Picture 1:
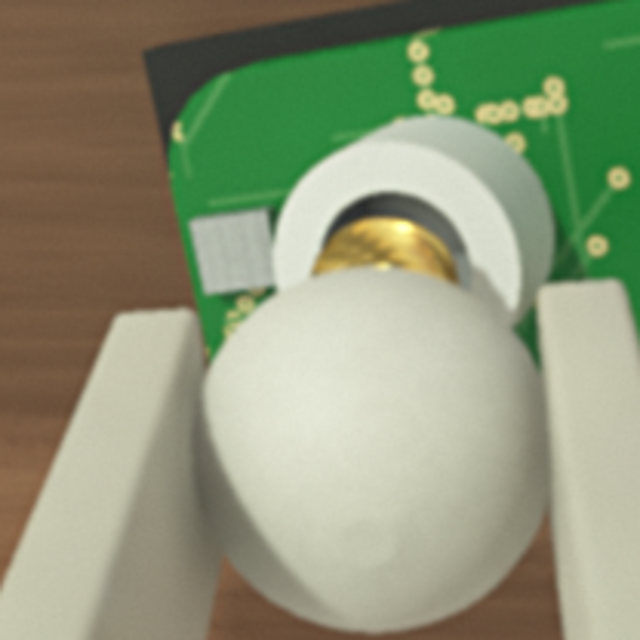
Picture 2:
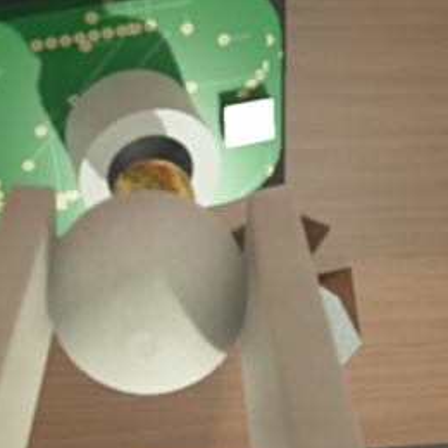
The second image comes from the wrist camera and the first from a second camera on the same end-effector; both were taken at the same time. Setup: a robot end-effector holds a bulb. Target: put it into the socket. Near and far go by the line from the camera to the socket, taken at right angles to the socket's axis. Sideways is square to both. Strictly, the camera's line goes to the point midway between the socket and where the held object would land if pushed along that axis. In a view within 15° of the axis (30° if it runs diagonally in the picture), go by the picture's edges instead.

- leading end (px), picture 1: (384, 286)
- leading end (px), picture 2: (153, 197)
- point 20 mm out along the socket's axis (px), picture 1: (309, 339)
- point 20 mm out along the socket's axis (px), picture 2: (187, 255)
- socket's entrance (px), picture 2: (150, 174)
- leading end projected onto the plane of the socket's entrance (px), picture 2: (143, 175)
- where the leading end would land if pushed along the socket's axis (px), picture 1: (406, 267)
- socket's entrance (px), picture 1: (394, 269)

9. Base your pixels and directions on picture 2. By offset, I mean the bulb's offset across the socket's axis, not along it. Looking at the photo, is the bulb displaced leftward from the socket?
Yes

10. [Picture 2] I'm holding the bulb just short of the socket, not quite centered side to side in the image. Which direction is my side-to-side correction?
Rightward.
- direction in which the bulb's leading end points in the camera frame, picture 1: [0.03, -0.40, 0.92]
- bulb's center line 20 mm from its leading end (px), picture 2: (149, 265)

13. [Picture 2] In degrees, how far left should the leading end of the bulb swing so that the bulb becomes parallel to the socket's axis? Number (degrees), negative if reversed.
10.6

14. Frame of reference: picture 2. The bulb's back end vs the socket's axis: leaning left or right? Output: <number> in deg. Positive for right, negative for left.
-10.6

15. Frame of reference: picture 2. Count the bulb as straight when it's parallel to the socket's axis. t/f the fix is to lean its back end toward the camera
false

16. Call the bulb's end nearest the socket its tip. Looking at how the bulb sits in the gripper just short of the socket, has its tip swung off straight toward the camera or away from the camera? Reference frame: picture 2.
Its tip has swung 14.3° away from the camera.
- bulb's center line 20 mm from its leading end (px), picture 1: (376, 404)

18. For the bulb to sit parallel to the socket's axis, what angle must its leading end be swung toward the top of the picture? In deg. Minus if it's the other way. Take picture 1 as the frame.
-7.6

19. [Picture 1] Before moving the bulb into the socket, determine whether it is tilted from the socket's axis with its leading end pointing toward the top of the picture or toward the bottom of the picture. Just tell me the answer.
up
